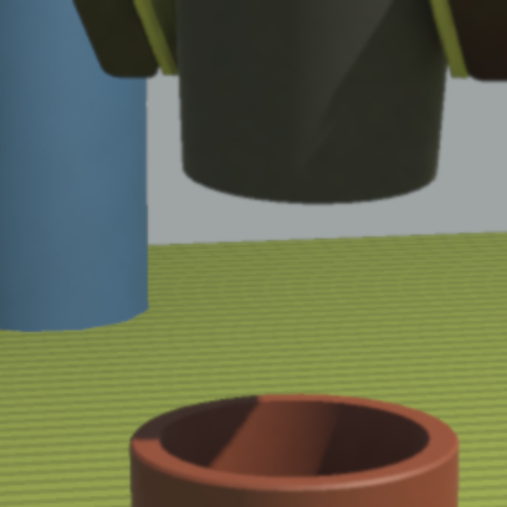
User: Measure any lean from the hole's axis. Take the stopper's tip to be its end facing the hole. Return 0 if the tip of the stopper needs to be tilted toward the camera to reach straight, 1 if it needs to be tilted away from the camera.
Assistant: 0

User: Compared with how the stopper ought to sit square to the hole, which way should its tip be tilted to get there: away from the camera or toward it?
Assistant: Toward it

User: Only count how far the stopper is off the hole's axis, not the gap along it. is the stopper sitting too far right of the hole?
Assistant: yes

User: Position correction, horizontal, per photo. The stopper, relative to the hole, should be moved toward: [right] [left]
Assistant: Left

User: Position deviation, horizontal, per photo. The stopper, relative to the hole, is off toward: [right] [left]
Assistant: Right

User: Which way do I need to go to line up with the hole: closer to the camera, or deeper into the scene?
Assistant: Closer to the camera.
